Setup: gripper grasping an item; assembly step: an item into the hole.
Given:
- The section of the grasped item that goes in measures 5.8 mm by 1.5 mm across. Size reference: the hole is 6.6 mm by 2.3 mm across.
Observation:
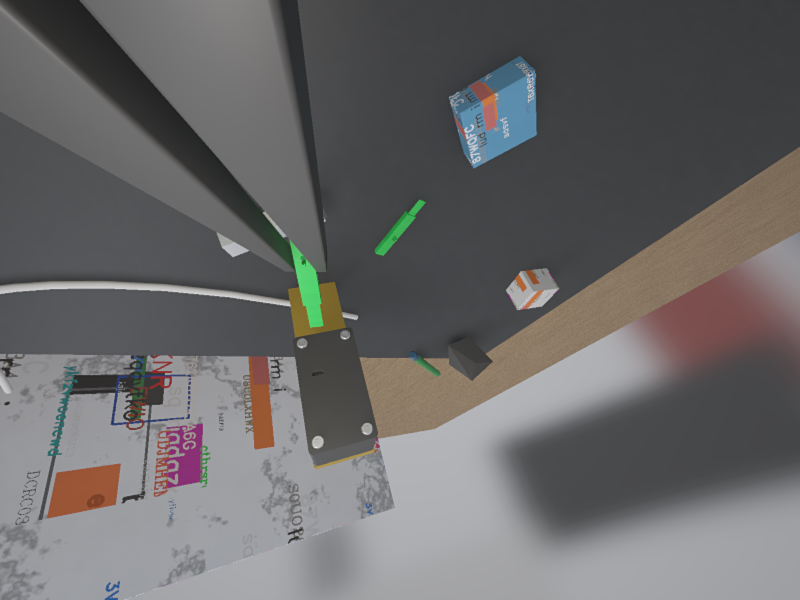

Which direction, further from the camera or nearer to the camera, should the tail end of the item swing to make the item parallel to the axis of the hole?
nearer

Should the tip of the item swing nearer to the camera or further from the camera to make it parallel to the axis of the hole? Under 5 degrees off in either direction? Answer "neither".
further

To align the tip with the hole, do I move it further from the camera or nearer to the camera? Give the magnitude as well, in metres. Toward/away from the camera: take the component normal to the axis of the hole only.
0.001 m further

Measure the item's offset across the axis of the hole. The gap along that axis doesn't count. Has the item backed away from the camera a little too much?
No

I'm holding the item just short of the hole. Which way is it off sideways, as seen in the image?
Right.
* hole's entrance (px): (317, 372)
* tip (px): (316, 325)
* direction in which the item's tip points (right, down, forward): [0.00, 0.81, 0.59]
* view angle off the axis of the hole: 22.2 degrees
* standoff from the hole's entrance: 0.058 m
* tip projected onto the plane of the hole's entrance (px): (323, 373)
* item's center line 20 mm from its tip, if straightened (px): (313, 301)
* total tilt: 21.1 degrees
